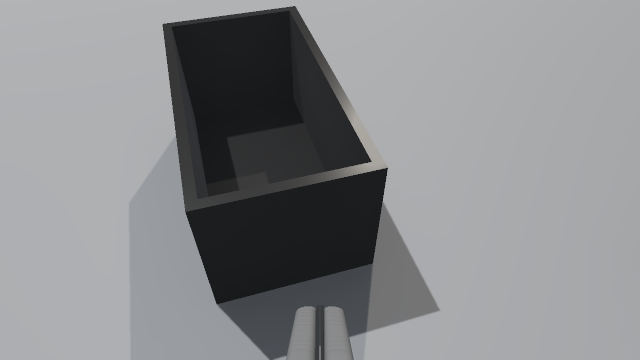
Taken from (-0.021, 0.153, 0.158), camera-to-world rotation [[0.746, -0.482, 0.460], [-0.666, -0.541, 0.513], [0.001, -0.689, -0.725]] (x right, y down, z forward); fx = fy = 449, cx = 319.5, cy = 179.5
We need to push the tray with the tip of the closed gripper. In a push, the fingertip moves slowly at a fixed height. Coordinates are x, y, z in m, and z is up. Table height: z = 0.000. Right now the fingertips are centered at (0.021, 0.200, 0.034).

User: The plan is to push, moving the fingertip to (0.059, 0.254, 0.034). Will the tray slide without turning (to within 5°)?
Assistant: No
